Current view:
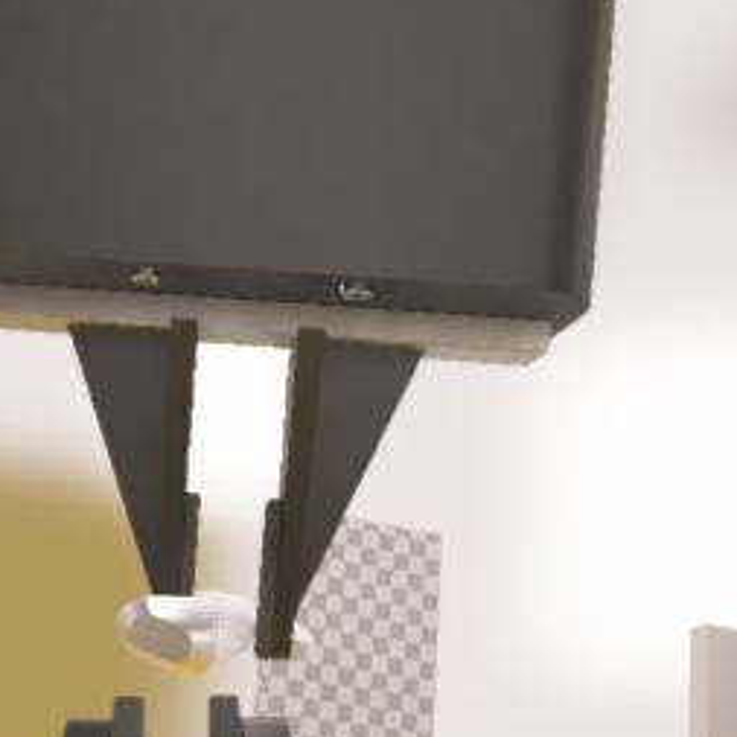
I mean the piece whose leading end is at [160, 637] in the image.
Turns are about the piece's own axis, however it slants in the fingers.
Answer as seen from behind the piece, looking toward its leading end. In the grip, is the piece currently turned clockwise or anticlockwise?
Anticlockwise
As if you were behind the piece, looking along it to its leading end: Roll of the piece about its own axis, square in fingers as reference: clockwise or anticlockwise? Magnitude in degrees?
Anticlockwise, 18.7 degrees
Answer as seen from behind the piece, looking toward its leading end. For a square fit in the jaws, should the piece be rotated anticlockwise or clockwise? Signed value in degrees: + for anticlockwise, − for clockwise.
-18.7
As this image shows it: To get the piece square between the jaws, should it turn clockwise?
No
